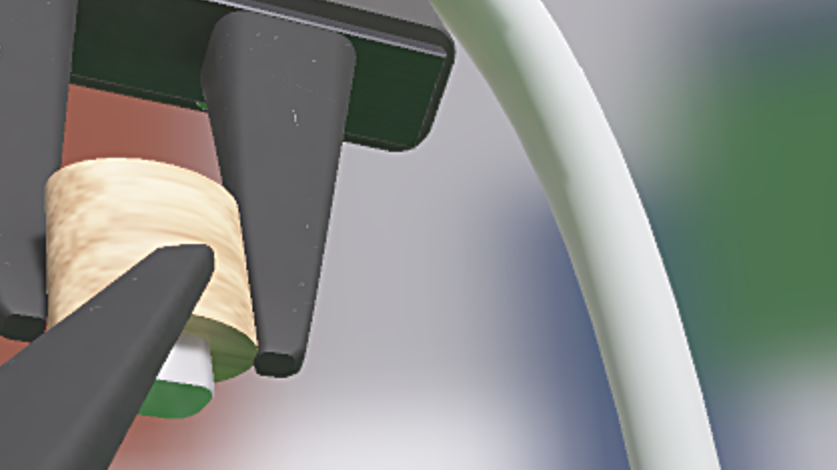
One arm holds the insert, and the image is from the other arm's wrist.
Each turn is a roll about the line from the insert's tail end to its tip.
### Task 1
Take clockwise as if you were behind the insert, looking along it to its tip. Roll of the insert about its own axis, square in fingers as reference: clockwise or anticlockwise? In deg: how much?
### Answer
13° anticlockwise
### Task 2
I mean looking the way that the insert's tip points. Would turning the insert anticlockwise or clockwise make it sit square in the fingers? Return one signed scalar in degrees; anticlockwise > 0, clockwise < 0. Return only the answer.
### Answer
-13
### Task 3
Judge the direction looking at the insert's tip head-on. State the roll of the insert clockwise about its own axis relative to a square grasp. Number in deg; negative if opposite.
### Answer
+13
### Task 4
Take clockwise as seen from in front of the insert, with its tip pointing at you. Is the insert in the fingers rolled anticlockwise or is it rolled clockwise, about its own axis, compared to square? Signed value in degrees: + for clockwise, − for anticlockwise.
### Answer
+13
